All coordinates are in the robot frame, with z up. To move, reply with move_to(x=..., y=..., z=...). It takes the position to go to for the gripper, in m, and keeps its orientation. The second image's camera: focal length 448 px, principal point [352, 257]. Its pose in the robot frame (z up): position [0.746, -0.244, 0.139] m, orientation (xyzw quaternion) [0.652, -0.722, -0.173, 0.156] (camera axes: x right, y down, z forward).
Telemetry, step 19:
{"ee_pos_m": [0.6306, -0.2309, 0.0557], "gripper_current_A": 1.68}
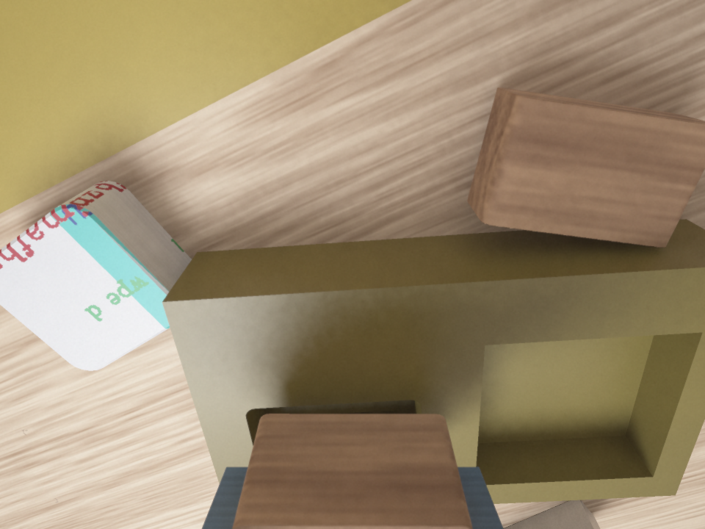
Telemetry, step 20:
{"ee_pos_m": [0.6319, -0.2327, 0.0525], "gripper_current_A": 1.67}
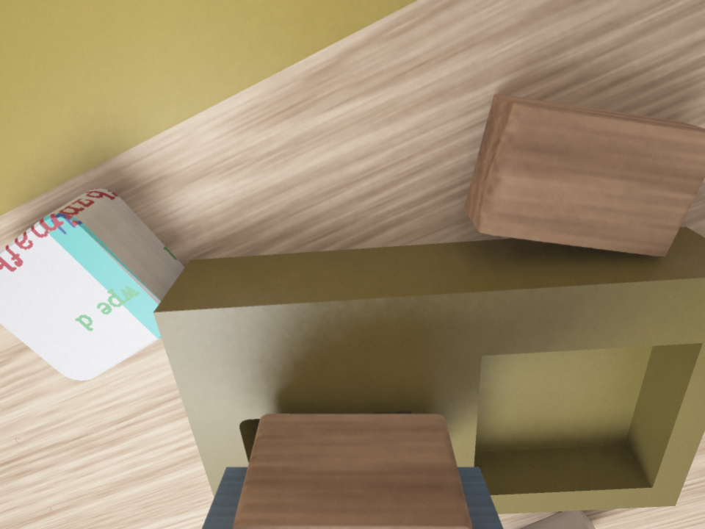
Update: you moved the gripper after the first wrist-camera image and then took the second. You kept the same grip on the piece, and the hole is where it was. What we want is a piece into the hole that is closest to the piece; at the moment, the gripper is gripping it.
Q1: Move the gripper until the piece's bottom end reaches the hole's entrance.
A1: move_to(x=0.6255, y=-0.2244, z=0.0464)
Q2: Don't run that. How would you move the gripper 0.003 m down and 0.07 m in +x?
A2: move_to(x=0.7019, y=-0.2327, z=0.0495)
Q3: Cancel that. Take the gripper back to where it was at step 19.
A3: move_to(x=0.6306, y=-0.2309, z=0.0557)
